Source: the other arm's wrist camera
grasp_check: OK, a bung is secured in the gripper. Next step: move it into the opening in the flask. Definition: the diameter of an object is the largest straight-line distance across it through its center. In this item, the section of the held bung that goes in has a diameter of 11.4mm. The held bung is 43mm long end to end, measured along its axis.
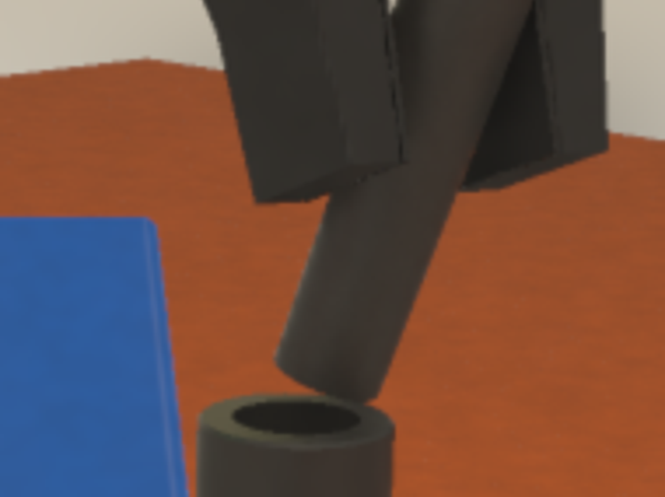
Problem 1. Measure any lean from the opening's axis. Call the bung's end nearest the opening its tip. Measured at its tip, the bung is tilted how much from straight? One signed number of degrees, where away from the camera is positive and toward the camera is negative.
+5°
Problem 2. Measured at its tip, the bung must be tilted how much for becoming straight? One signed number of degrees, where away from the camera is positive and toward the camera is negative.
-5°
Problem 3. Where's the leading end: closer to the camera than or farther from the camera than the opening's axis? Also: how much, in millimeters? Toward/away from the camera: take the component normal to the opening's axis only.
Farther, 9 mm
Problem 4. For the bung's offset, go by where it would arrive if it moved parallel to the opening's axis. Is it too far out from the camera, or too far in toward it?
Too far out from the camera, 9 mm.
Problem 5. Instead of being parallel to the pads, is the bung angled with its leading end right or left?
Left
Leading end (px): (326, 376)
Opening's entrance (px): (296, 417)
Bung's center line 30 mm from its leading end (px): (431, 88)
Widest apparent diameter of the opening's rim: 129 px
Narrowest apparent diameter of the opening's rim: 34 px
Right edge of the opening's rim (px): (360, 419)
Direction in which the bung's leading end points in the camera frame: [-0.31, 0.91, 0.28]
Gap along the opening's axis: 2 mm
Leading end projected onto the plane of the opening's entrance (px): (326, 394)
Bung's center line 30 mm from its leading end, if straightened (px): (336, 66)
